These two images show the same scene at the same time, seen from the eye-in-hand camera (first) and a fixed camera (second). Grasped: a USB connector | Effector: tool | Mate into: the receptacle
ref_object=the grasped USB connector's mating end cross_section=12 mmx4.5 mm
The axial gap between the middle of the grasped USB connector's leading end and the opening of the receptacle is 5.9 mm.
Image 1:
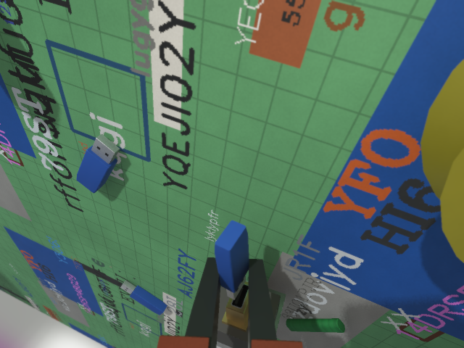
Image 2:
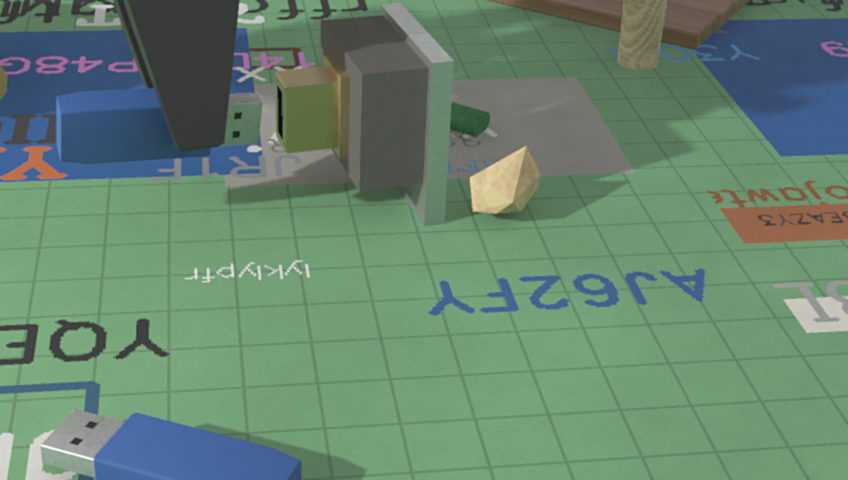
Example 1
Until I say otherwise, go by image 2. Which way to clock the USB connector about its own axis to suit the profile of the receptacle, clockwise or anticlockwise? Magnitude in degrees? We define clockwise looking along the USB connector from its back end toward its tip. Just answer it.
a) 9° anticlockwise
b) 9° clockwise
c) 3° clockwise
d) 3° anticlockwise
a
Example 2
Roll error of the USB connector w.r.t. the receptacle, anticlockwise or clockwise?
Clockwise
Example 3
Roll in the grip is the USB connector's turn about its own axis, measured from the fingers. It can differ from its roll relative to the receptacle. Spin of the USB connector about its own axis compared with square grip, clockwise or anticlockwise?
Clockwise
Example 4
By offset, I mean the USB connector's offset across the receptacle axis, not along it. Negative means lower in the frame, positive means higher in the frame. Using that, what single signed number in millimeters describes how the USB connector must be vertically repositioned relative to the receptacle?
+0.9 mm
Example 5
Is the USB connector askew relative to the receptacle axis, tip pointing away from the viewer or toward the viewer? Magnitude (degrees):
2° away
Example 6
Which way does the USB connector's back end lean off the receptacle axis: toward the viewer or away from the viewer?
Toward
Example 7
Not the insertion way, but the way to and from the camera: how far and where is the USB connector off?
1.9 mm too close to the camera
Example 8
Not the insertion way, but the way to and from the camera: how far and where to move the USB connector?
1.9 mm farther from the camera
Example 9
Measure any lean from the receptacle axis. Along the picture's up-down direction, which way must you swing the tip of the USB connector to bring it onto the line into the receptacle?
Upward
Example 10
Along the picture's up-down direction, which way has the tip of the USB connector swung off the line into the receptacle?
Downward
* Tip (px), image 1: (236, 288)
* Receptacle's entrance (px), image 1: (240, 295)
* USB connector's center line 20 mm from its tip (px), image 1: (234, 268)
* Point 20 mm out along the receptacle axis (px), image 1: (240, 274)
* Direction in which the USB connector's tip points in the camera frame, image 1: [0.06, 0.73, 0.68]
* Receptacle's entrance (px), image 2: (280, 112)
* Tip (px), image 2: (258, 118)
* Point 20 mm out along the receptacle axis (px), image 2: (197, 121)
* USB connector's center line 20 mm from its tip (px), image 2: (174, 123)
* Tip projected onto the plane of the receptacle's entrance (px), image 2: (282, 116)
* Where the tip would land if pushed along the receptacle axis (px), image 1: (236, 293)
